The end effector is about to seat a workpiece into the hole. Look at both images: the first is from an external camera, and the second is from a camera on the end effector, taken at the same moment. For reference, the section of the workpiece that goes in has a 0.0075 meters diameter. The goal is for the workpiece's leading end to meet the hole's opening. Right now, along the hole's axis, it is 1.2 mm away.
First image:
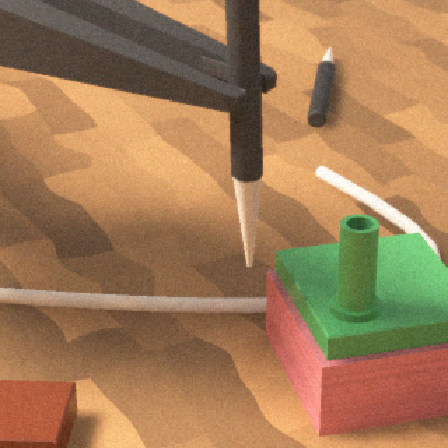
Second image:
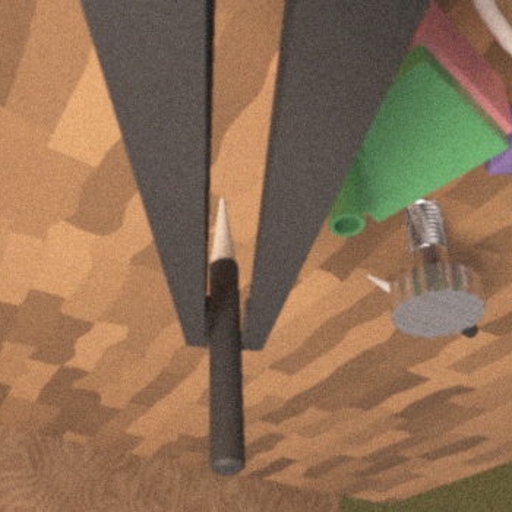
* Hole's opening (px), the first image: (359, 223)
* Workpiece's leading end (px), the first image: (249, 265)
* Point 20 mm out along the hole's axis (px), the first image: (363, 161)
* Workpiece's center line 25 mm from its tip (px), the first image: (247, 181)
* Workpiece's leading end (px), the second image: (222, 199)
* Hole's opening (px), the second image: (346, 225)
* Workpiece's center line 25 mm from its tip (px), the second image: (223, 262)
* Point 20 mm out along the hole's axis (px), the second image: (350, 276)
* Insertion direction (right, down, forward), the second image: [0.02, -0.87, 0.48]
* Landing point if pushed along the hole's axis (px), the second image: (222, 196)
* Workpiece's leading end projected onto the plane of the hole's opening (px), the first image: (249, 269)

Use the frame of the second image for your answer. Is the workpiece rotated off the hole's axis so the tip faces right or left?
Left

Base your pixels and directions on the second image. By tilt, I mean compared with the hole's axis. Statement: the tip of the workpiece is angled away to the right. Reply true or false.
false

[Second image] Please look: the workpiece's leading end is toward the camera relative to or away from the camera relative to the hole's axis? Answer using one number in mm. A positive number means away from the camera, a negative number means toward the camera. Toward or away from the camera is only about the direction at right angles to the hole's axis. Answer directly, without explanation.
-16

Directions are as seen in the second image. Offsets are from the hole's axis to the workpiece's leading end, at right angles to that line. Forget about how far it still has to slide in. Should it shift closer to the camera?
No

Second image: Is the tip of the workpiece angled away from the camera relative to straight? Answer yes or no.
yes

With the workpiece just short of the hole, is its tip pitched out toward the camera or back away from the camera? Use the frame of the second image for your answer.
Back away from the camera

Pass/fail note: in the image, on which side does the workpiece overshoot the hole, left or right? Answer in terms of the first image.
Left

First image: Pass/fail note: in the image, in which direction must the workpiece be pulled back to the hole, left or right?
Right
